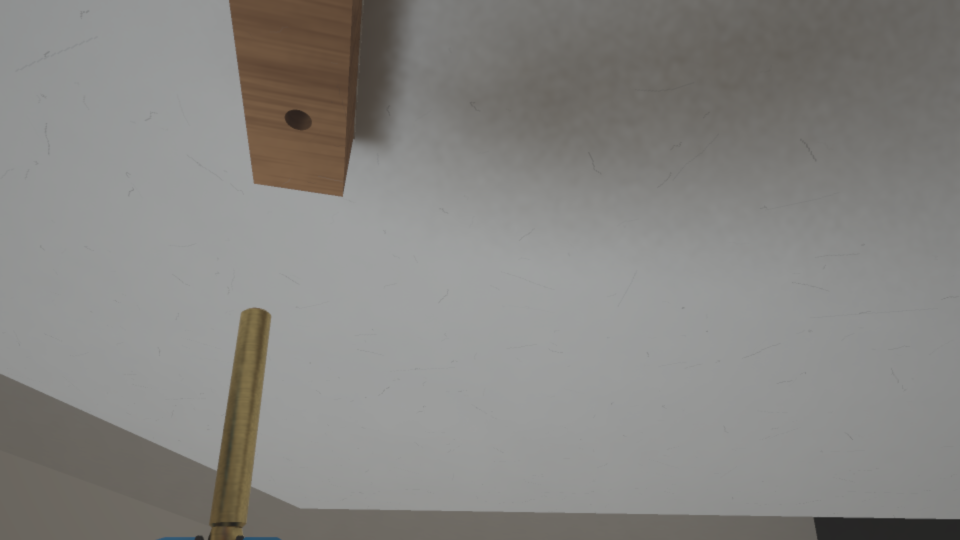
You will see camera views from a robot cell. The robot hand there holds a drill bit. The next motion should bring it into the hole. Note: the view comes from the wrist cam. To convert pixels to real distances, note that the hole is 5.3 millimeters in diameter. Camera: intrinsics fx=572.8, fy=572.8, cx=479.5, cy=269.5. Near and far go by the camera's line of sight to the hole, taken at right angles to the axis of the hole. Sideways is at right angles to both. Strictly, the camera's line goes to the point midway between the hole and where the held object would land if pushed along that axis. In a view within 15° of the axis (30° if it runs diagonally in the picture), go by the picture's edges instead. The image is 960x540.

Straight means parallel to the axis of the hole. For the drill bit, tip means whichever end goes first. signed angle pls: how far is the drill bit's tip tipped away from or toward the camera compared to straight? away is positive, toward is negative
-3°
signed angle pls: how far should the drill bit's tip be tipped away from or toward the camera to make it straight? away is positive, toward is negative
+3°
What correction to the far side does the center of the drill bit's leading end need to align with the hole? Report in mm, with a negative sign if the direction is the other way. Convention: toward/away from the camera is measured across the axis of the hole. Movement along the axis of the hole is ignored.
-3.5
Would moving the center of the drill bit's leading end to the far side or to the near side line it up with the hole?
Near side
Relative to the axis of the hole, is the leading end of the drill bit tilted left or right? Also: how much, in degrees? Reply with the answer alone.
6° left
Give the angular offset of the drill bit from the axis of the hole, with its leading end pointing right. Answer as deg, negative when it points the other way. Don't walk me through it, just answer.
-6
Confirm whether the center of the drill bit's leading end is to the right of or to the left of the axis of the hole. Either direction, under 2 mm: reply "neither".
neither
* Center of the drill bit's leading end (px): [256, 312]
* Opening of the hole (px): [298, 120]
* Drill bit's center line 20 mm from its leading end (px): [239, 435]
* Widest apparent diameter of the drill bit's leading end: 25 px
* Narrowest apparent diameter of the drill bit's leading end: 10 px
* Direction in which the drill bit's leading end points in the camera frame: [-0.07, -0.86, 0.50]
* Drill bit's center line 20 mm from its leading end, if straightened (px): [225, 432]
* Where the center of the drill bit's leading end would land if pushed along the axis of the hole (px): [302, 134]
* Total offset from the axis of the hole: 3.8 mm
